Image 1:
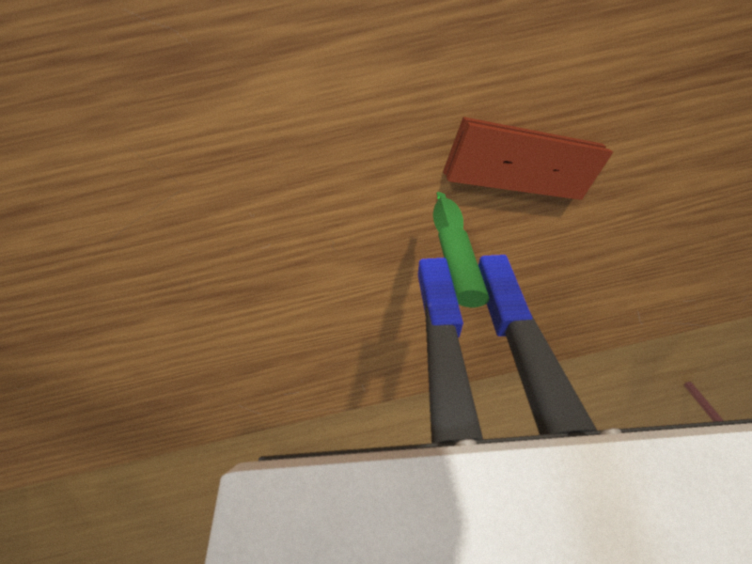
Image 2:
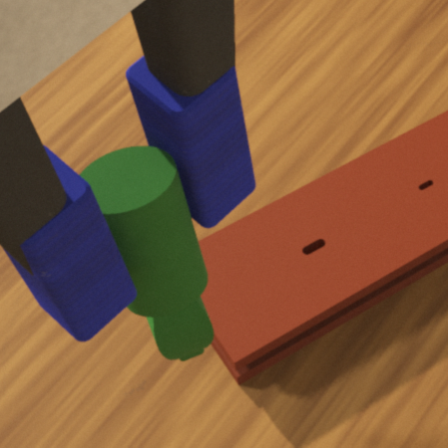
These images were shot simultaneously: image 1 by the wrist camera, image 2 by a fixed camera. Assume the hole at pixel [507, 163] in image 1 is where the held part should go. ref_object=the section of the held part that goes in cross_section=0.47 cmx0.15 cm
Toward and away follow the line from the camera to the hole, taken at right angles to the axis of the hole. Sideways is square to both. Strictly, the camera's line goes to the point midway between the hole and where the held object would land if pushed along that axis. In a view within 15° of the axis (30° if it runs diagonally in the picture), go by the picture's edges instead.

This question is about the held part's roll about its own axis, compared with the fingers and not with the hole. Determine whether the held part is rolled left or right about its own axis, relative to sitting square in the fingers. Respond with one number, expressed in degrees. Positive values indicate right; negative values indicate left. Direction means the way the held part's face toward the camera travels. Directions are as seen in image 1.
24
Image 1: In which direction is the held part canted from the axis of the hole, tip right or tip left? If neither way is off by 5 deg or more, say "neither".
right
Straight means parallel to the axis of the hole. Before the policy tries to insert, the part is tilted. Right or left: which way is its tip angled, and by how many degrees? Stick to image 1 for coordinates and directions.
Right, 7 degrees
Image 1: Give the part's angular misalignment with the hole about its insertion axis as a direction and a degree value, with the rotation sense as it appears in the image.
clockwise 10 deg
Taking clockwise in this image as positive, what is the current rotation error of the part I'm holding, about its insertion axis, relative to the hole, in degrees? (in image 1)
+10°
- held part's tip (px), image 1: (440, 193)
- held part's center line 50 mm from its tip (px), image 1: (463, 272)
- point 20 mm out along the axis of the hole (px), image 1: (525, 184)
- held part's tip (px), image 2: (191, 354)
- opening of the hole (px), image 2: (313, 246)
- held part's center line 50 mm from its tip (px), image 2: (142, 226)
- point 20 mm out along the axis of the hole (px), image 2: (311, 189)
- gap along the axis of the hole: 13 mm
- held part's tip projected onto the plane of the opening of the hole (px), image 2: (199, 385)
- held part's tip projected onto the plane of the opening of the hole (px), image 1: (433, 180)
